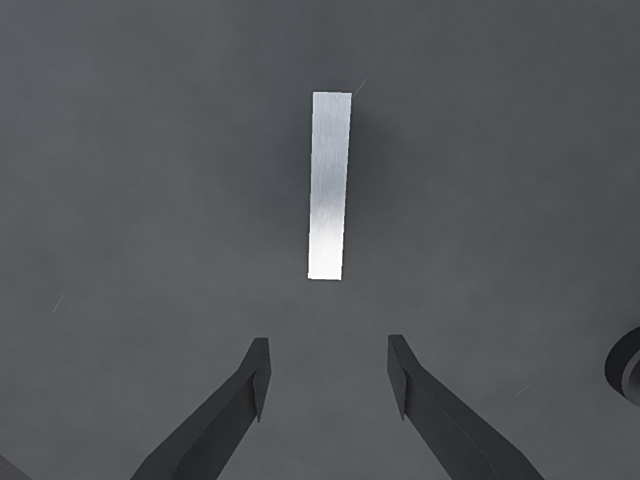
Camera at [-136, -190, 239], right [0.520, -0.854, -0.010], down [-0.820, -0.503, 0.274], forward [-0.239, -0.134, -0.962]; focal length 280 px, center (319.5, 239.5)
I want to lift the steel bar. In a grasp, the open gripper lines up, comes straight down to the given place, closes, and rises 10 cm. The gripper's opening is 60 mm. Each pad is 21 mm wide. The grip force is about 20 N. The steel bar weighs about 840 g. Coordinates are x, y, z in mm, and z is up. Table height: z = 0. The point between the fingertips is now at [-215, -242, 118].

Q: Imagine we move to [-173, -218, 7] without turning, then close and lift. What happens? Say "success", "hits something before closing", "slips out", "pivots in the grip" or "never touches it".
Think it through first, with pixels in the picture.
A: Open fingertips: [293, 218] and [364, 216]
Their height above the table: 7 mm
Way in: clear.
The fingers overlap it by 24 mm from their tips.
Width at the pads: 26 mm
Once gripped, the pads press on it head-on.
Weight: about 840 g
Center of mass: [327, 191], 23 mm horizontally from the middle of where it's gripped
The pads can hold that.
Answer: success
